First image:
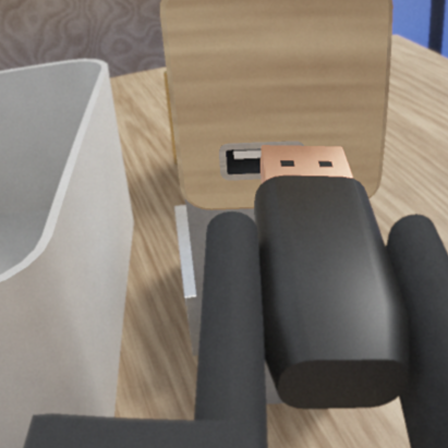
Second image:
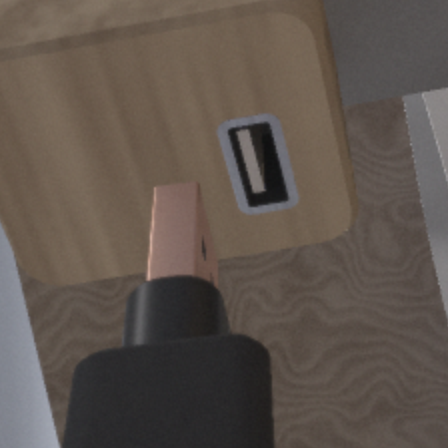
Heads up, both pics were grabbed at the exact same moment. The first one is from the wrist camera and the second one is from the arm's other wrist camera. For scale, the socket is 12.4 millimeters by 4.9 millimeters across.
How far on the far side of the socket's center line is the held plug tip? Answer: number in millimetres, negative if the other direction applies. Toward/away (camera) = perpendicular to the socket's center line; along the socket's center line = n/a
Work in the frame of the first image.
-6.0
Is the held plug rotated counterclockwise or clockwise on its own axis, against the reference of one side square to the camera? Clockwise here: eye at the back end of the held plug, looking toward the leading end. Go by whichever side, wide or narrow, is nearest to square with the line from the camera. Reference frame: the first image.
clockwise
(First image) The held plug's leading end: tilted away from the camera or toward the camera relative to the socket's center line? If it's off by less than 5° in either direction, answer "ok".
ok
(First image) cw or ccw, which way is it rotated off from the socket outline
cw
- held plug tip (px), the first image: [301, 158]
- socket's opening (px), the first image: [262, 160]
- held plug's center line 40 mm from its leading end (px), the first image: [340, 367]
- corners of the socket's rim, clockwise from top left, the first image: [225, 149], [298, 146], [298, 172], [227, 174]
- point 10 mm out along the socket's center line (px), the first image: [265, 190]
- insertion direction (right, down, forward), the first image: [0.05, -0.61, 0.79]
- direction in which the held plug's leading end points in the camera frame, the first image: [0.06, -0.61, 0.79]
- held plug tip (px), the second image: [186, 225]
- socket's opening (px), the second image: [258, 165]
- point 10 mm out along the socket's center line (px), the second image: [261, 233]
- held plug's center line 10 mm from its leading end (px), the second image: [183, 309]
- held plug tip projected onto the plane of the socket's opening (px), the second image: [190, 140]
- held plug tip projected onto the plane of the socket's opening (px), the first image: [293, 124]
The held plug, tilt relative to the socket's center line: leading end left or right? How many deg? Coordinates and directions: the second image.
0°
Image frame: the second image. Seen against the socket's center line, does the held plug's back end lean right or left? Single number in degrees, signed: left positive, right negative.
0
